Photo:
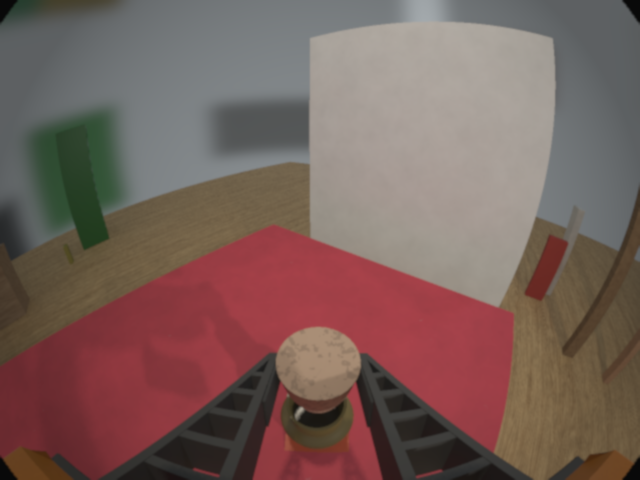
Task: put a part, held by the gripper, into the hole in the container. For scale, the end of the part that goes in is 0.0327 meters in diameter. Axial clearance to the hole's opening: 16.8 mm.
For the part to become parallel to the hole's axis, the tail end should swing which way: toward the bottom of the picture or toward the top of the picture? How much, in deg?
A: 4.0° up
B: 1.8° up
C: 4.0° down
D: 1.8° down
C

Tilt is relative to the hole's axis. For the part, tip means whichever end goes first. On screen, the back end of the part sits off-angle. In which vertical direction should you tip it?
Down

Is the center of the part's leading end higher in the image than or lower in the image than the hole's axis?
Higher

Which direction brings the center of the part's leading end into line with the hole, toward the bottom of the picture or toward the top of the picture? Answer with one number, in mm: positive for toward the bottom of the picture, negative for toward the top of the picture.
3.3

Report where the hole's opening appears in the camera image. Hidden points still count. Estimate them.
(316, 402)

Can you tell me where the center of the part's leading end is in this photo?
(318, 390)

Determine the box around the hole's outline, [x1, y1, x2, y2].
[288, 378, 343, 427]

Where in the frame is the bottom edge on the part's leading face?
(318, 412)

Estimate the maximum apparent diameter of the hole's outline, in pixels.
55 px

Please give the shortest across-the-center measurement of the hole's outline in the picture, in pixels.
50 px

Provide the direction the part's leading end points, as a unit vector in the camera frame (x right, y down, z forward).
[-0.01, 0.82, 0.58]

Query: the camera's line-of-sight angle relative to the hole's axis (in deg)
12.0°

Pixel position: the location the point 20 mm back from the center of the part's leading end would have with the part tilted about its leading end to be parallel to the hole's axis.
(317, 380)

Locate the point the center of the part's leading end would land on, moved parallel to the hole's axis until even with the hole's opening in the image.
(318, 397)
